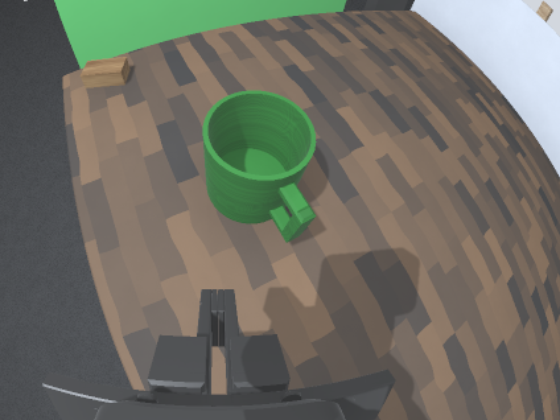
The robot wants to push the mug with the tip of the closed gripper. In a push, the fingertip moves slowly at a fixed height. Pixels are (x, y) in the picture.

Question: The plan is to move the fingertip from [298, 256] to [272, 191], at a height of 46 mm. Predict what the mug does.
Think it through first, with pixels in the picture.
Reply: In the picture, it goes mostly up.
The center of mass is at [257, 170]. Projected to the push's height, it's at [259, 160].
The push's line passes through the center of mass.
Pushing up, through the center of mass, slides it with almost no turn.
Answer: It slides along with almost no turn.
